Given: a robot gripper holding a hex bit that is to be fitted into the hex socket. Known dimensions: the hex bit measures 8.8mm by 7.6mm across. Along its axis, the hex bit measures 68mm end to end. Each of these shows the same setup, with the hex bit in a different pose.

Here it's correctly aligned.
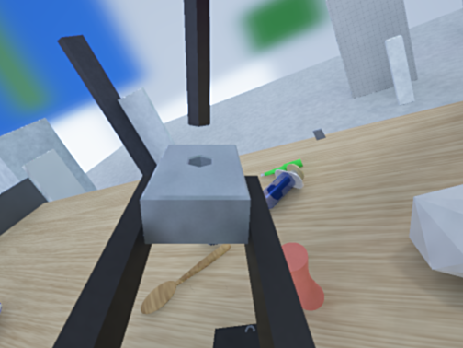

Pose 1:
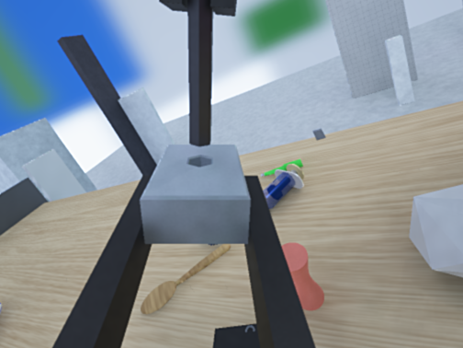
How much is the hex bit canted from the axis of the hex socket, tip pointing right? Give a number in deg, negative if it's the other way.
-1

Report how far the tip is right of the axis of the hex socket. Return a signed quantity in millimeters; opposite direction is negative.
0

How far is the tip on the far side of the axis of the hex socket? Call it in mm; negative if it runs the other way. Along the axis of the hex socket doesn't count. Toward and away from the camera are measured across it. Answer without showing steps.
3

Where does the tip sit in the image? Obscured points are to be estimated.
(200, 143)

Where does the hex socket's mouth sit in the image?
(200, 160)

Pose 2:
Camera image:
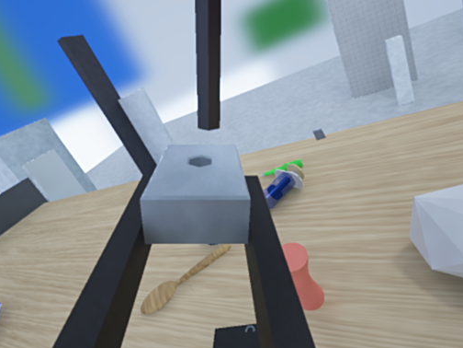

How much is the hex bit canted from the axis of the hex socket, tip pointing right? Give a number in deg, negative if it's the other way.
0

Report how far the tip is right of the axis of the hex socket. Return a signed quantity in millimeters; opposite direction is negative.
3

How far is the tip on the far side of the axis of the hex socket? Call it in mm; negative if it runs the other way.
-1

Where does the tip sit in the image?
(208, 127)

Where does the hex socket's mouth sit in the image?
(200, 160)

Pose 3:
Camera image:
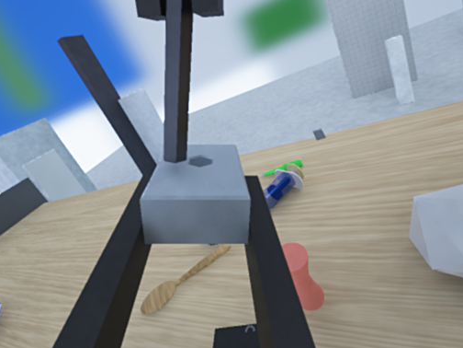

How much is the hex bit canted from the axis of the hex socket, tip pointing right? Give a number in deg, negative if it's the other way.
-5

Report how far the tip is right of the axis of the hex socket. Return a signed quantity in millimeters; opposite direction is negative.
-9

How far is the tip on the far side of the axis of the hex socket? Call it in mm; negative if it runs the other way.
-4

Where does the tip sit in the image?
(174, 159)

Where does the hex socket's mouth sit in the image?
(200, 160)

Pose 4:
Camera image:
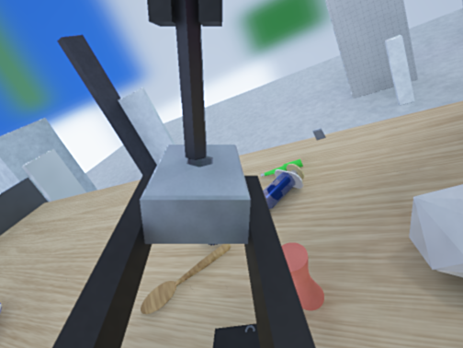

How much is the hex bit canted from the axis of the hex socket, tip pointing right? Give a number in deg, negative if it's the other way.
2

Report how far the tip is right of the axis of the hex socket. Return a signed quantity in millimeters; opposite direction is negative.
-1

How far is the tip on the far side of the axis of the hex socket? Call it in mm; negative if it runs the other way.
1

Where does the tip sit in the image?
(196, 156)

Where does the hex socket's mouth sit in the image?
(200, 160)

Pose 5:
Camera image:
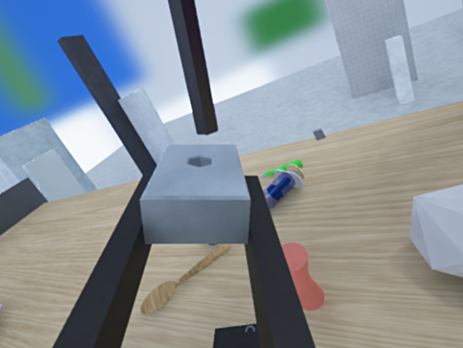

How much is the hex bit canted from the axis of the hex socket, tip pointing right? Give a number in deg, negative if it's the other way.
10

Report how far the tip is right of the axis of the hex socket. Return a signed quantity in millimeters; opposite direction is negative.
3

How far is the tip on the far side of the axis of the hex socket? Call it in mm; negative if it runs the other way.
0

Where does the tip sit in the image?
(207, 131)

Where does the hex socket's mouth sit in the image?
(200, 160)

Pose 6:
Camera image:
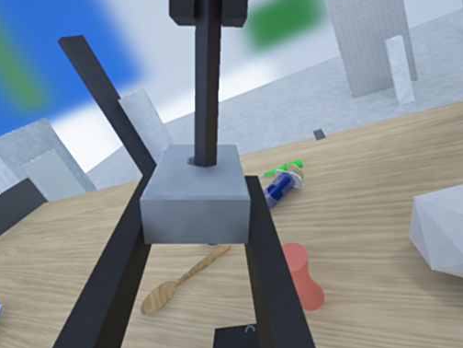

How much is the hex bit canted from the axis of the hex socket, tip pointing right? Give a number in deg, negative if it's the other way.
-2

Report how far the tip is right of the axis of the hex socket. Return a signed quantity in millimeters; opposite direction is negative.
2

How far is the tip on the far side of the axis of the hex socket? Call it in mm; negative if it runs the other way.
-5

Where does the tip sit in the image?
(205, 163)

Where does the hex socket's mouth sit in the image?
(200, 160)

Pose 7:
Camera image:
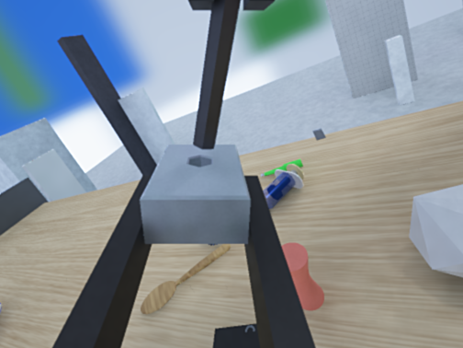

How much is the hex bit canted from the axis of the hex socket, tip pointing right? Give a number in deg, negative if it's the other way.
-9

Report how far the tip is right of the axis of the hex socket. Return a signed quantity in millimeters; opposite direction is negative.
2

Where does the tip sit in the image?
(204, 145)

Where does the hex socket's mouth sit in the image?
(200, 160)
